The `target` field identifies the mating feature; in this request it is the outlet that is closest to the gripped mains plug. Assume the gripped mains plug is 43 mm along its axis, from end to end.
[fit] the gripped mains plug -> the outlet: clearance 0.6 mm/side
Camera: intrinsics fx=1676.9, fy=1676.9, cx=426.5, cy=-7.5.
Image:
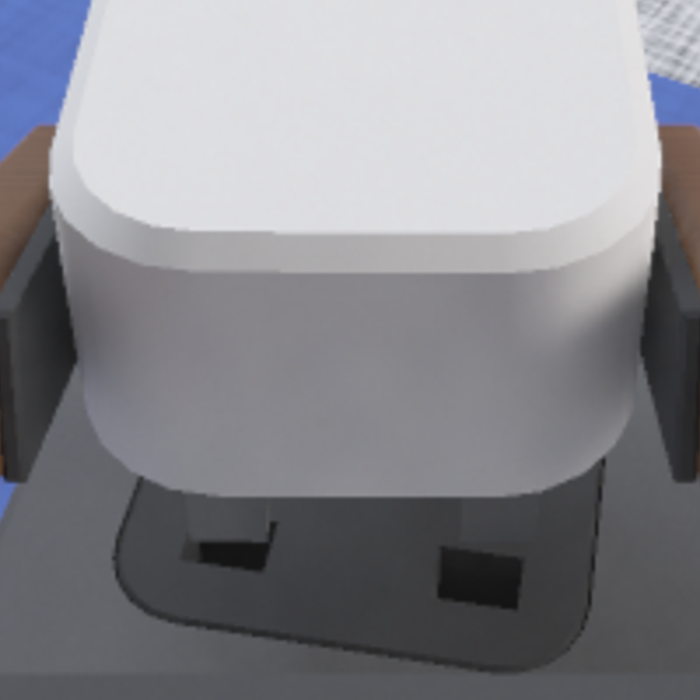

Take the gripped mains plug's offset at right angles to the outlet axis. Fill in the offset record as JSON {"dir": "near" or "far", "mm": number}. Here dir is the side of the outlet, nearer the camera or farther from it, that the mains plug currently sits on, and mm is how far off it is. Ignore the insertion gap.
{"dir": "near", "mm": 2.1}
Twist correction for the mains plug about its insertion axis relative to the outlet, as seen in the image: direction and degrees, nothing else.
clockwise 9.4°
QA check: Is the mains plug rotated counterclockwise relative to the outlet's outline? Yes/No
Yes
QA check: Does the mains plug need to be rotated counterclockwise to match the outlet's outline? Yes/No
No
